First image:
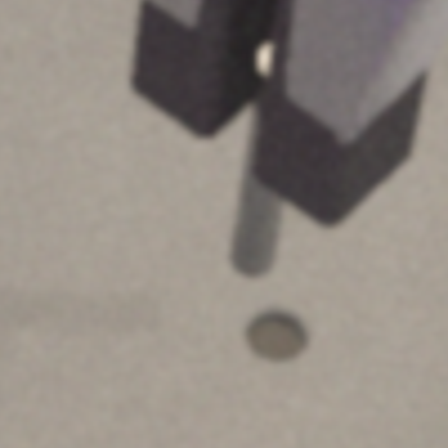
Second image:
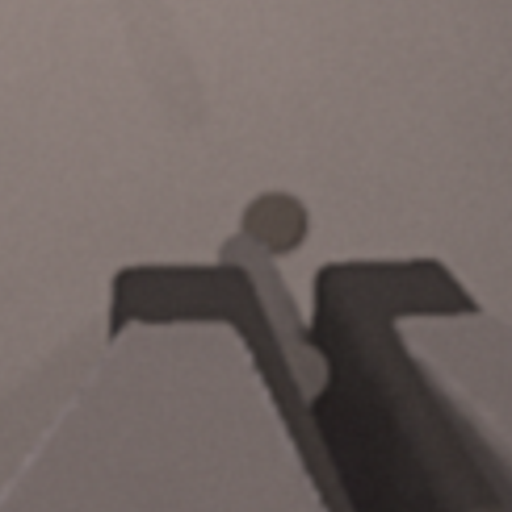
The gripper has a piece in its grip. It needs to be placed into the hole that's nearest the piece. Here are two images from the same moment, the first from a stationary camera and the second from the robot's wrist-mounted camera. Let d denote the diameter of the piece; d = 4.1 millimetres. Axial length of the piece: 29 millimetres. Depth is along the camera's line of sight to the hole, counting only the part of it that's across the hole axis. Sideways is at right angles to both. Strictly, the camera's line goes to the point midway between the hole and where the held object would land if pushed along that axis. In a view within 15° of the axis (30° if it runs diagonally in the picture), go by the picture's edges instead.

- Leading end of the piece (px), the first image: (252, 258)
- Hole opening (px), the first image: (276, 333)
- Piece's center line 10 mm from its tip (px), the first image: (262, 192)
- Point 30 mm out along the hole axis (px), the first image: (310, 134)
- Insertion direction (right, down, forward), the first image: [-0.05, 0.60, 0.80]
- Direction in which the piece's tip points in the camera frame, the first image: [-0.05, 0.60, 0.80]
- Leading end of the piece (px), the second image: (243, 257)
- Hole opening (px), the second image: (274, 225)
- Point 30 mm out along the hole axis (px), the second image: (333, 333)
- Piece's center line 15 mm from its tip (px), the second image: (268, 312)
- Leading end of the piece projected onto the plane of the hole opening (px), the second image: (231, 230)
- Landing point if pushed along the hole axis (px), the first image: (243, 313)
